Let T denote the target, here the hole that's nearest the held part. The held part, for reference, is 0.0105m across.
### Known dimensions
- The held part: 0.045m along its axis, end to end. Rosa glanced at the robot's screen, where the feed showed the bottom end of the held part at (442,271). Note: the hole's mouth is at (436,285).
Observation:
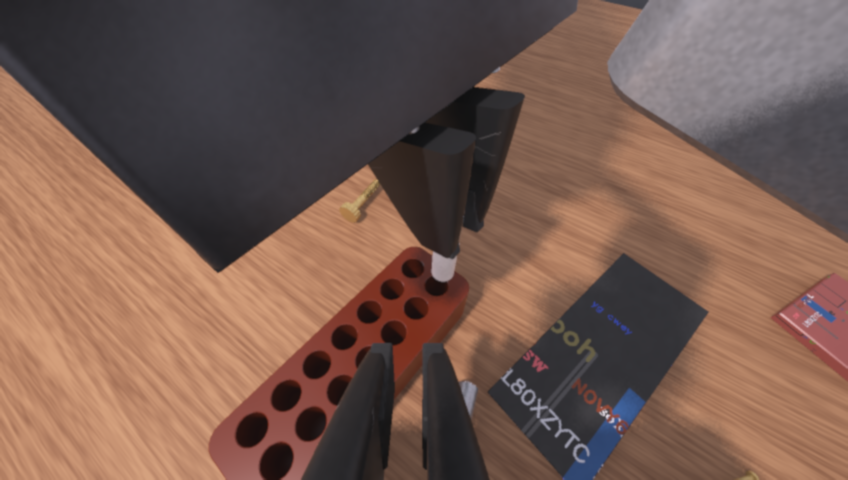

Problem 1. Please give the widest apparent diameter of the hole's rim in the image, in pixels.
24
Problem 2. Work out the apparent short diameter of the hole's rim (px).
21
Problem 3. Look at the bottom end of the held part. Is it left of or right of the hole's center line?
right
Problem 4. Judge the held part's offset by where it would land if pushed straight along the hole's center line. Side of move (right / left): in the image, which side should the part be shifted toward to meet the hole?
Left
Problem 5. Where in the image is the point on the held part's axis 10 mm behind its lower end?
(444,260)
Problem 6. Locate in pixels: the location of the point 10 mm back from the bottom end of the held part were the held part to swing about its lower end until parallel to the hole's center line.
(444,260)
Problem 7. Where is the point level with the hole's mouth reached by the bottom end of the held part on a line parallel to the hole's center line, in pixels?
(440,287)
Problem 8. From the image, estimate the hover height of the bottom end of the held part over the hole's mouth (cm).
1.56
